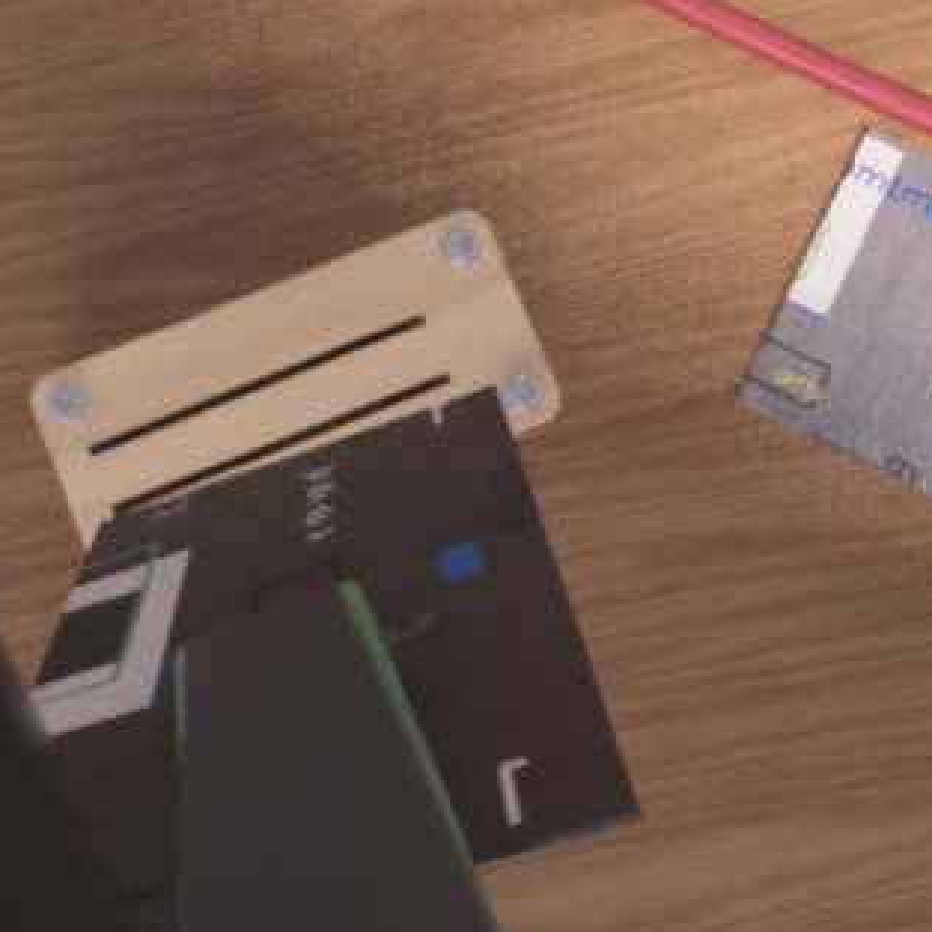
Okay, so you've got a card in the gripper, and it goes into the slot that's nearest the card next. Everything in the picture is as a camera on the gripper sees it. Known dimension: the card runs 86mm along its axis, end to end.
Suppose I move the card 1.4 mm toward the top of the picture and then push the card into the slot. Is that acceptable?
Not yet. Tilt the card's back end 6° to the right and 20° toward the top of the picture, pivoting on its leading end. Then make that move, and push it straight in.
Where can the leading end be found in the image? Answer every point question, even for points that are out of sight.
[292, 457]
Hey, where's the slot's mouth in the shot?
[280, 444]
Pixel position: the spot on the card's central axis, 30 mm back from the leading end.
[281, 560]
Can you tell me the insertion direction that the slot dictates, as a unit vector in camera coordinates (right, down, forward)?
[0.05, 0.08, 1.00]
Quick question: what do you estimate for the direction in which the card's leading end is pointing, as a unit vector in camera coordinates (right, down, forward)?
[0.14, -0.27, 0.95]
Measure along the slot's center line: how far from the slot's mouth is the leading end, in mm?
Can't tell exactly when looking along the axis: probably 17 to 38 mm. A side view would settle it.
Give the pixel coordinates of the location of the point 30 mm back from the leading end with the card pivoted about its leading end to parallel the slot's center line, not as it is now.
[310, 463]
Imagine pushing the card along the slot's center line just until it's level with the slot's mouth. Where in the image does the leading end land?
[278, 453]
